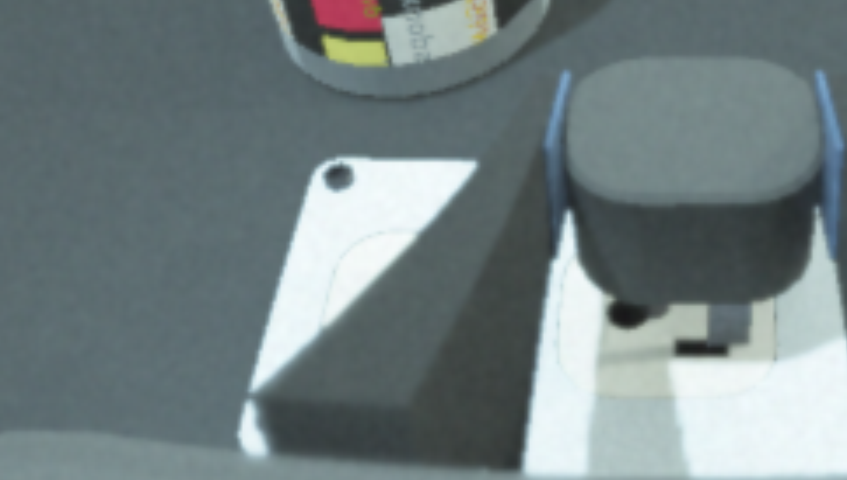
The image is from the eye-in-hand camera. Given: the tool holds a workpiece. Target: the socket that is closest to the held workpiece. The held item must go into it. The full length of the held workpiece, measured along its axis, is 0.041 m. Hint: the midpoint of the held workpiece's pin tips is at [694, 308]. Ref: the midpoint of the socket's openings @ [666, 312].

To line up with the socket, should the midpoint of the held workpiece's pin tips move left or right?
left
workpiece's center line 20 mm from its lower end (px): [693, 226]
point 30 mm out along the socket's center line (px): [661, 182]
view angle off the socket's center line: 34°
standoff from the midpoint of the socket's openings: 0.2 mm
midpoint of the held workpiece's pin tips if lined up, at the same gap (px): [666, 311]
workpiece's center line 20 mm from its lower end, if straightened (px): [693, 226]
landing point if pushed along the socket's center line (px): [694, 308]
